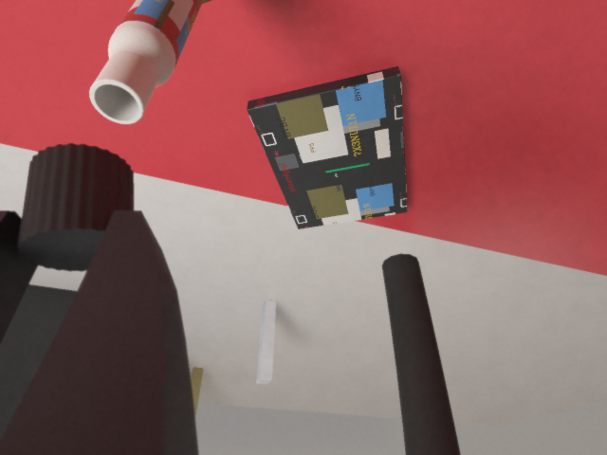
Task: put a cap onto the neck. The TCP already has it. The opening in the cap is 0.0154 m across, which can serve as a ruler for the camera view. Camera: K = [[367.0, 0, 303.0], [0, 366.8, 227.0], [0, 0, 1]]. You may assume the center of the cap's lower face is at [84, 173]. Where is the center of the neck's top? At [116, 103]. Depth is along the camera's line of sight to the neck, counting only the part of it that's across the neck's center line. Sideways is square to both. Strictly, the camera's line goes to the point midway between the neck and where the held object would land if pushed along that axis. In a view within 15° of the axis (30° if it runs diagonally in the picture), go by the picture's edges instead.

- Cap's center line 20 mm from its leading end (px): [80, 249]
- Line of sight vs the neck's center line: 41 degrees
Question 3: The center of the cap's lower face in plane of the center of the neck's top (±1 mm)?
No
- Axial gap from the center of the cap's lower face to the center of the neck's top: 27.9 mm
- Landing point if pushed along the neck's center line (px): [121, 105]
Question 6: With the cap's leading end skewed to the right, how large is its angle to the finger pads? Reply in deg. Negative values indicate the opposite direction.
-12
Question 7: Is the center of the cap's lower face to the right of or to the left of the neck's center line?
Right
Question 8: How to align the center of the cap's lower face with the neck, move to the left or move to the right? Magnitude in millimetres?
Left, 1.1 mm
